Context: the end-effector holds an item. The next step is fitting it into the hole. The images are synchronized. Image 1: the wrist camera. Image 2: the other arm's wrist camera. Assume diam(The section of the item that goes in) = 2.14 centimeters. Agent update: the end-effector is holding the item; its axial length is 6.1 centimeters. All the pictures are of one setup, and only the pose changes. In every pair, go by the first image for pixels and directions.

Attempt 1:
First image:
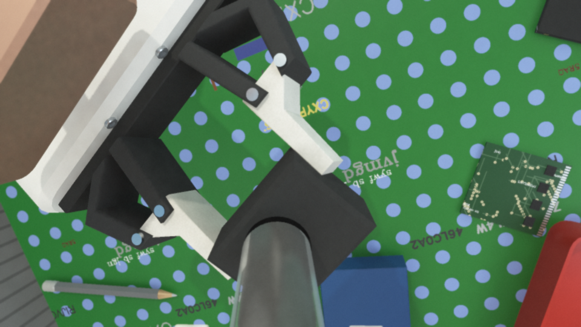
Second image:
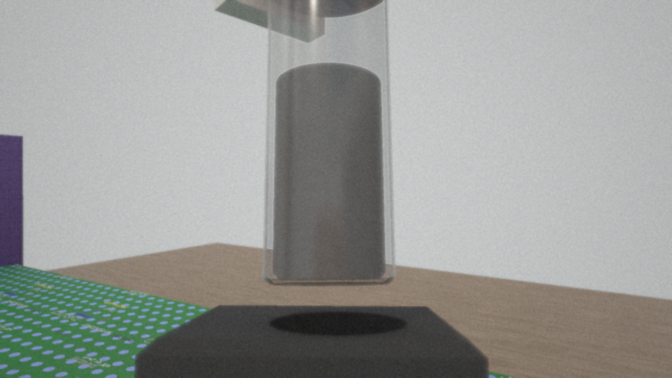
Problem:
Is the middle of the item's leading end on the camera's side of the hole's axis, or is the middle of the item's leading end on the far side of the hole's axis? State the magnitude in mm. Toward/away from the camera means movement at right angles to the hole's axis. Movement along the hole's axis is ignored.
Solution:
1.9 mm to the camera's side

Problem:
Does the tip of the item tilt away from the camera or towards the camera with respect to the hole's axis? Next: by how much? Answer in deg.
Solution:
2 degrees towards

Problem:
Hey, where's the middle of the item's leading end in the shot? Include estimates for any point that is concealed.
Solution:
[276, 251]

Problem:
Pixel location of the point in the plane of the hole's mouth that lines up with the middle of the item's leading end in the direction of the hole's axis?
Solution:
[277, 242]

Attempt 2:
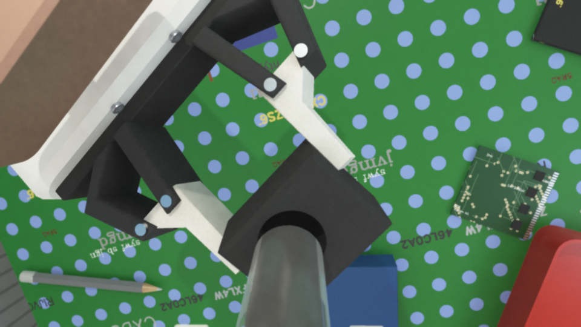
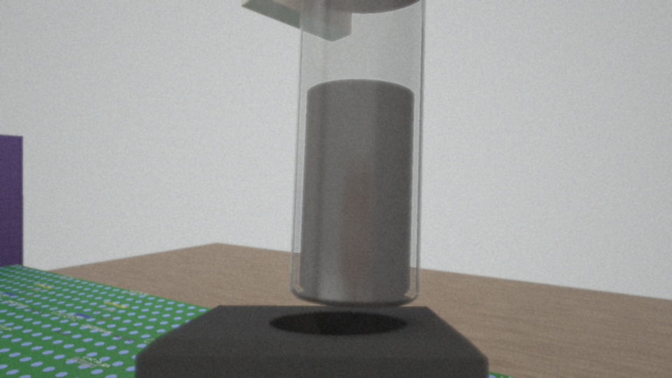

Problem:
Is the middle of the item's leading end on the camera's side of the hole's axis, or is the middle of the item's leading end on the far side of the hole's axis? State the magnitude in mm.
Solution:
2.3 mm to the far side

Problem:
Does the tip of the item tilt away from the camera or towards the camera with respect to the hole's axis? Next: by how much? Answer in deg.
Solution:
0 degrees

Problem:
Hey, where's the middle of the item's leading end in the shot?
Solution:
[288, 255]

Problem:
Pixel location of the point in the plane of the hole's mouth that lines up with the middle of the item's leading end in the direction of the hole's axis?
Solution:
[288, 249]

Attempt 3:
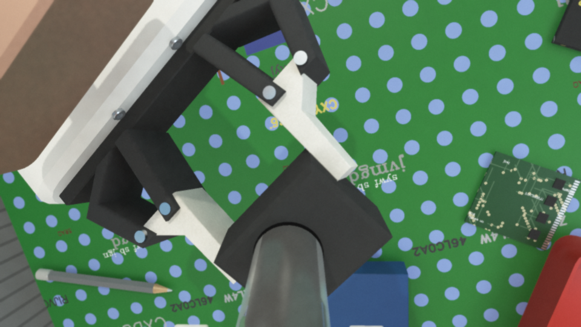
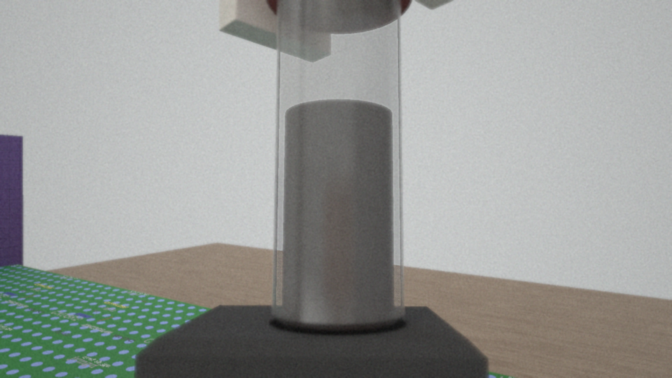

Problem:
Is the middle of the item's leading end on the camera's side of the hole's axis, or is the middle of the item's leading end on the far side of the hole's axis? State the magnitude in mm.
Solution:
0.0 mm

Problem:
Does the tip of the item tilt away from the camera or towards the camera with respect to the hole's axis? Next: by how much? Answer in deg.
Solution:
0 degrees

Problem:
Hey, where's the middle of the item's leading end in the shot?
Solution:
[288, 255]

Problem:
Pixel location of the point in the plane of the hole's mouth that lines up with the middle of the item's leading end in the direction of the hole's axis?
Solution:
[288, 254]

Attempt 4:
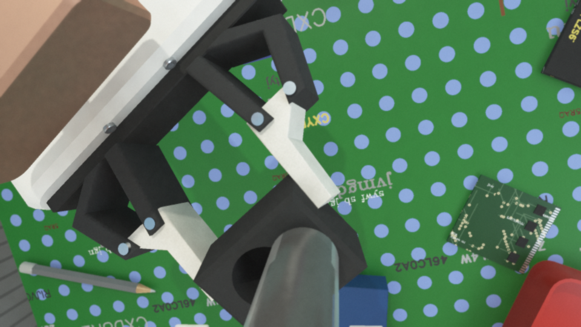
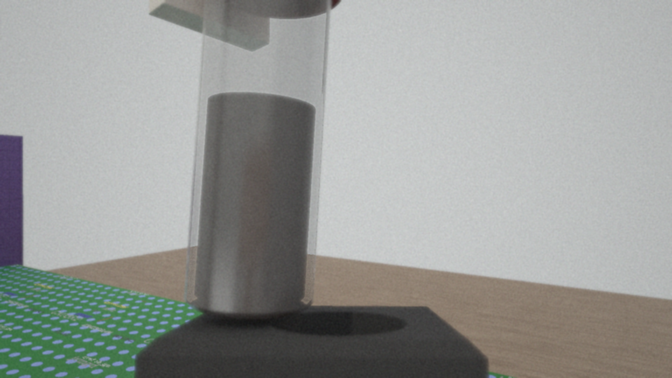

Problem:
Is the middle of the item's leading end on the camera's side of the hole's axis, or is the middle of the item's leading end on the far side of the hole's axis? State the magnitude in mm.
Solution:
9.6 mm to the camera's side

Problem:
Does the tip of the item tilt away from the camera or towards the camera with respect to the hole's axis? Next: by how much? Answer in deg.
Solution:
0 degrees

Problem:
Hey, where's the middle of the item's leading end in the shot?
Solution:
[304, 257]

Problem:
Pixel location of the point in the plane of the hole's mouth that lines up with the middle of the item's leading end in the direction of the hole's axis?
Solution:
[304, 254]

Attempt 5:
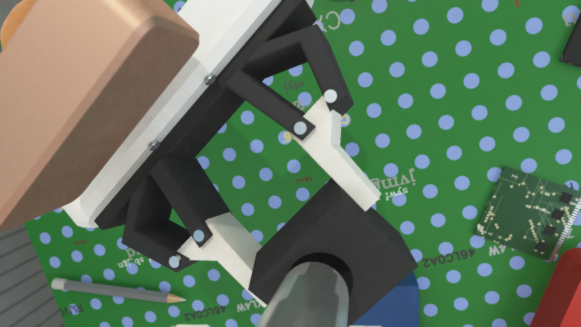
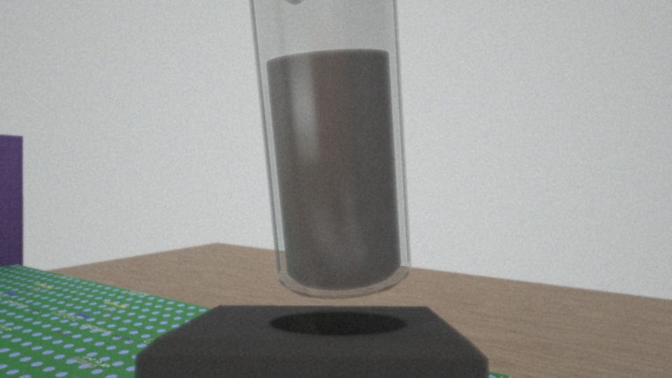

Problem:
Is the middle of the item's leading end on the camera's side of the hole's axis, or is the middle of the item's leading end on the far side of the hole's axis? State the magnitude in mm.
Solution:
0.5 mm to the camera's side

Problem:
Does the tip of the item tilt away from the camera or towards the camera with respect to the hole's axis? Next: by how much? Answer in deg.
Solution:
14 degrees away

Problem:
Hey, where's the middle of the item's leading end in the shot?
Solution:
[314, 294]

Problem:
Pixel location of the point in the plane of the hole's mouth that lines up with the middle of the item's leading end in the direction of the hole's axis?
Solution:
[313, 281]

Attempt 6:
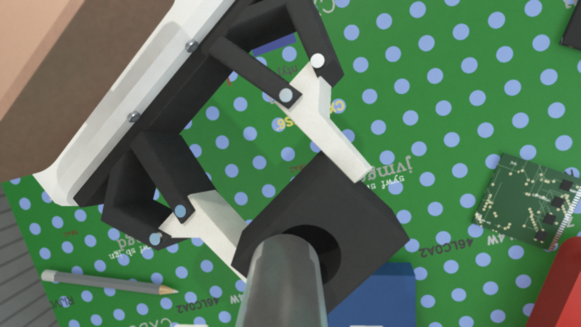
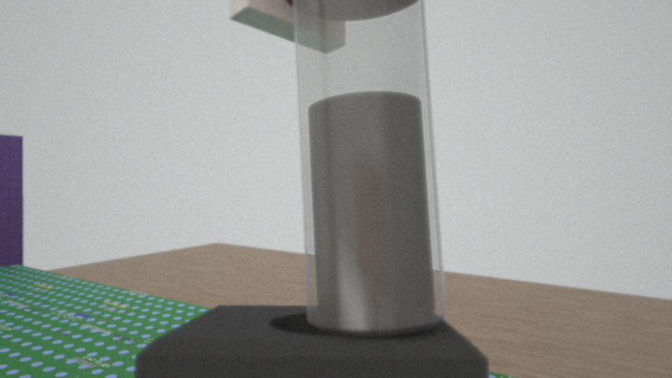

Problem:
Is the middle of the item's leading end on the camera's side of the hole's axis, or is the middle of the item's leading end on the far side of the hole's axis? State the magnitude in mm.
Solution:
2.4 mm to the far side

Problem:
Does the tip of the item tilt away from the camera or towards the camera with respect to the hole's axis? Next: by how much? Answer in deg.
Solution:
3 degrees away

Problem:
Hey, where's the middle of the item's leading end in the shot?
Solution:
[285, 264]

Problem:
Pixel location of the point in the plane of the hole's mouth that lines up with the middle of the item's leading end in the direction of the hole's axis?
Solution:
[285, 263]
